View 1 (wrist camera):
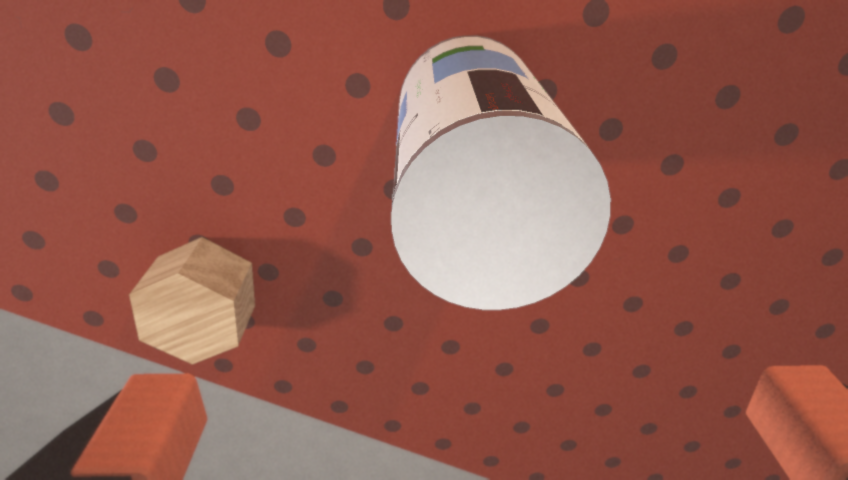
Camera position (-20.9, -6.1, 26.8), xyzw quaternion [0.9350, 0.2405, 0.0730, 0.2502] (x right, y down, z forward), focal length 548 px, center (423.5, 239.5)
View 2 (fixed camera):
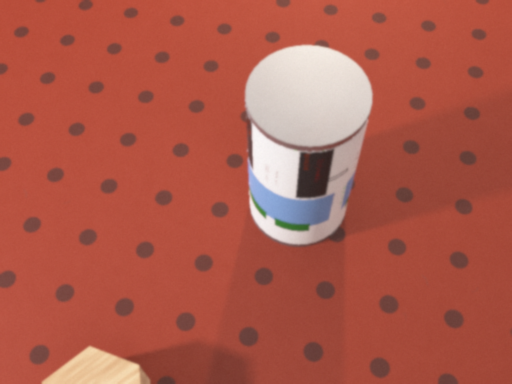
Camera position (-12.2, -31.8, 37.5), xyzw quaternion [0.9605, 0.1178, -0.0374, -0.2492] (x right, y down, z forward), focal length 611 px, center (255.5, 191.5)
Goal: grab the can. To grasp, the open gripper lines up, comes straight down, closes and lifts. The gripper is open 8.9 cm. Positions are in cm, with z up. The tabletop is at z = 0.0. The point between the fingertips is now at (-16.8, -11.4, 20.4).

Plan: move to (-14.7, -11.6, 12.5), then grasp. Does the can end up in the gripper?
No

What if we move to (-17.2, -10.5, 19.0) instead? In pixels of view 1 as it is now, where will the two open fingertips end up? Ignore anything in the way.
(221, 292) and (733, 287)

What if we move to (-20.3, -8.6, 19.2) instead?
(49, 123) and (680, 119)
